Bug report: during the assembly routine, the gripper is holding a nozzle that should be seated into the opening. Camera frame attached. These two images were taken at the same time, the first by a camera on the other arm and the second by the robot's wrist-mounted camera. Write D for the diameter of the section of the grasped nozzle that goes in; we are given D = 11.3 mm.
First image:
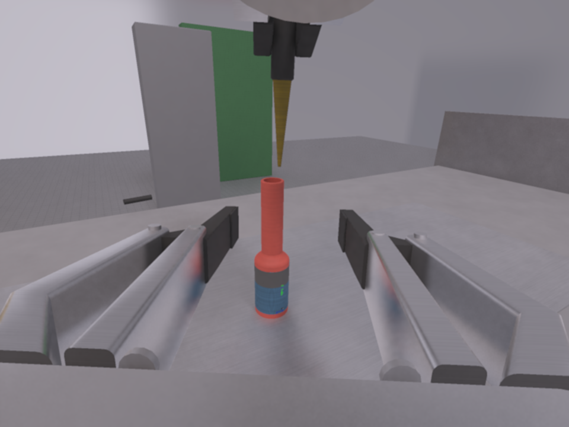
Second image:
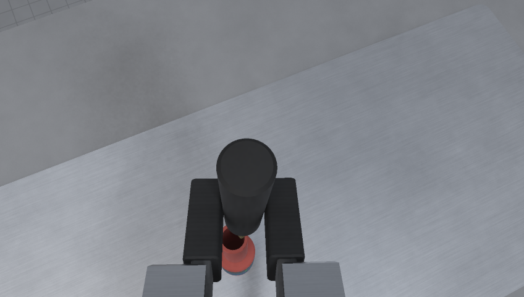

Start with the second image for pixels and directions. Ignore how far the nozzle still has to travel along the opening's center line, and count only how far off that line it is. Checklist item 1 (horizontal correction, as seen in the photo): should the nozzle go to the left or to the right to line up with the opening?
Left

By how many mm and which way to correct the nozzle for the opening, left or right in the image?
4.4 mm left
